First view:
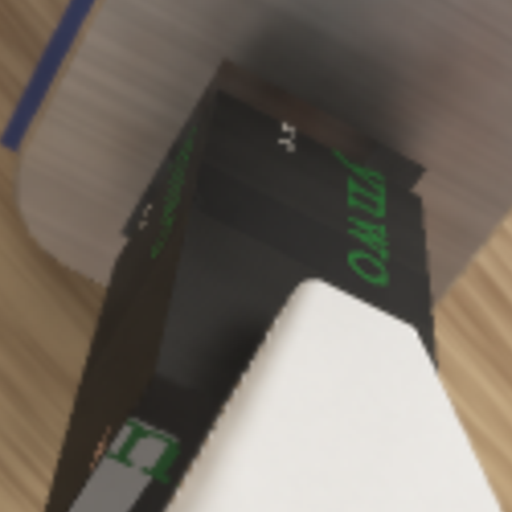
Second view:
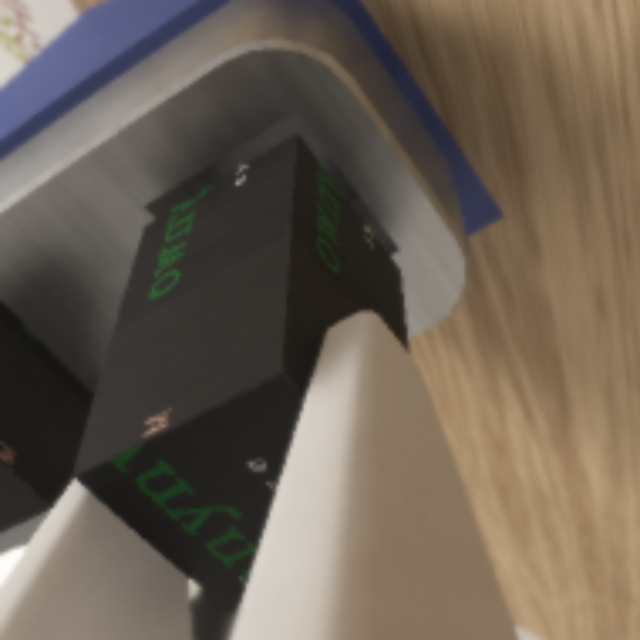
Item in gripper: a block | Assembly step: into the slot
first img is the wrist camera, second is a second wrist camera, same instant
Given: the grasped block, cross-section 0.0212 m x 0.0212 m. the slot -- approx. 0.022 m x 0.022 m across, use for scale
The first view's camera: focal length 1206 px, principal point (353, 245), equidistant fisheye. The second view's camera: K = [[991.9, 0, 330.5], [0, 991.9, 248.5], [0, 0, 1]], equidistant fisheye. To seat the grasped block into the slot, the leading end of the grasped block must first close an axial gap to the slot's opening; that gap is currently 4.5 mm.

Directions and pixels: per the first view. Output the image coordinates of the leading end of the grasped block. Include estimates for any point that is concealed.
(264, 228)
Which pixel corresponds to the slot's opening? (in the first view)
(269, 201)
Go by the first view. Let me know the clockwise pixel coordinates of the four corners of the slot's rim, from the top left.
(224, 58), (427, 168), (310, 328), (119, 233)
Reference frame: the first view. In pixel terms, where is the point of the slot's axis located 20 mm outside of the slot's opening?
(255, 323)
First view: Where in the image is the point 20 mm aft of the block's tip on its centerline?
(249, 360)
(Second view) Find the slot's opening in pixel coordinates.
(272, 228)
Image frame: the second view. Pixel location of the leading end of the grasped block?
(273, 247)
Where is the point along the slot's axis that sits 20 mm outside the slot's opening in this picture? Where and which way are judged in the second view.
(263, 330)
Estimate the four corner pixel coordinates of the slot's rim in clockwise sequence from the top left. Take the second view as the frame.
(143, 206), (296, 111), (400, 250), (252, 330)
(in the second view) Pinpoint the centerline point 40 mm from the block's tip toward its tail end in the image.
(251, 507)
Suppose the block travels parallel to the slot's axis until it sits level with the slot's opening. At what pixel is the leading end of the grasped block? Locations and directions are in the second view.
(275, 227)
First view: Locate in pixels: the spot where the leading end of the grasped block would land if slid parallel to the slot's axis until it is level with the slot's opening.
(267, 204)
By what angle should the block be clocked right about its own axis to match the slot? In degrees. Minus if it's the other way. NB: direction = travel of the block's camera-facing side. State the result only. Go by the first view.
0
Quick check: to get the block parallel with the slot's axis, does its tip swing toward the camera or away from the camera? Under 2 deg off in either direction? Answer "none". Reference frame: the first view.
none
